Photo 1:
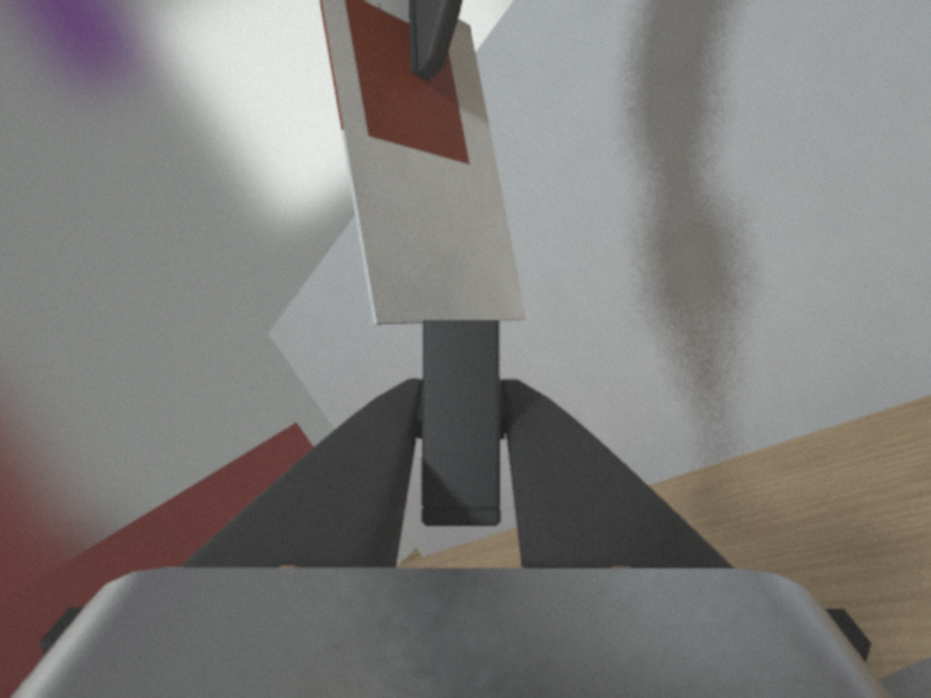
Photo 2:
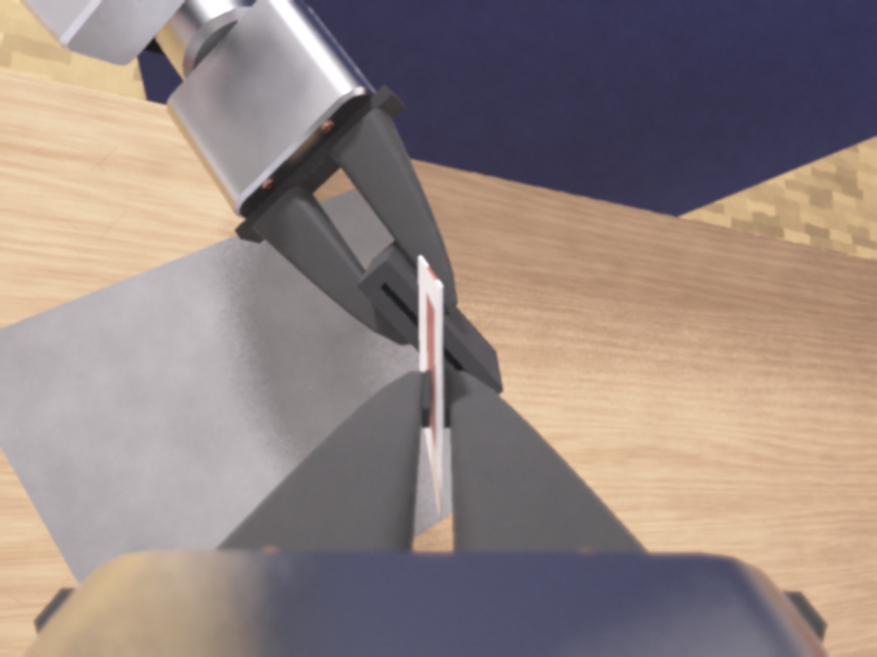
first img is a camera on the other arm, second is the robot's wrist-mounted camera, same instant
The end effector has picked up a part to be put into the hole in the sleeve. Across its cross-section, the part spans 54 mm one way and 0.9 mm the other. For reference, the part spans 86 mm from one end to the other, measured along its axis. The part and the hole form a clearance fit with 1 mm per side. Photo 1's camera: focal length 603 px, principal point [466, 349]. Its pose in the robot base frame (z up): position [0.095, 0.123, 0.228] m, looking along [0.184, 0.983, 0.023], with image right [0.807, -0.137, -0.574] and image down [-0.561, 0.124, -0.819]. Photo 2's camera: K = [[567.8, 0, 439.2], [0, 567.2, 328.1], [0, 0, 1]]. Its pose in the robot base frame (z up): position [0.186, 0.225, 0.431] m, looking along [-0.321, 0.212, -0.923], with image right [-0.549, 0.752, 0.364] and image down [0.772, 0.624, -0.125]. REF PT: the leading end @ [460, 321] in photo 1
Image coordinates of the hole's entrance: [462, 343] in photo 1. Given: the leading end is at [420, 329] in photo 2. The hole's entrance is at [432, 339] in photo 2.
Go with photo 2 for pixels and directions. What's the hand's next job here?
Tilt the part's back end 5° left and 9° away from the camera, pivoting on its leading end. Roll it 41° counterclockwise, as seen from its back end. Move the part 4.9 mm right and 5.0 mm away from the camera. Then push it straight in.
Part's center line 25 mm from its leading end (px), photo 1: [442, 221]
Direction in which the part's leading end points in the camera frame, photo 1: [0.18, 0.98, -0.08]
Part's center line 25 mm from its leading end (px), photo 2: [424, 345]
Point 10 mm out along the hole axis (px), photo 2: [431, 350]
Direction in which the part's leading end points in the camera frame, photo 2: [-0.08, -0.20, 0.98]
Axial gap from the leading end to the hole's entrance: 4.2 mm
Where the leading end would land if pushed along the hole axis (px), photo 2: [421, 325]
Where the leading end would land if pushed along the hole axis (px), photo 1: [460, 339]
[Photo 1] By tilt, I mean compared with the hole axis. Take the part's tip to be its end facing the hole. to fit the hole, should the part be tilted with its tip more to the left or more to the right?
left
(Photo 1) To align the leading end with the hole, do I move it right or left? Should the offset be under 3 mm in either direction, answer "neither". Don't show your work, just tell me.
neither
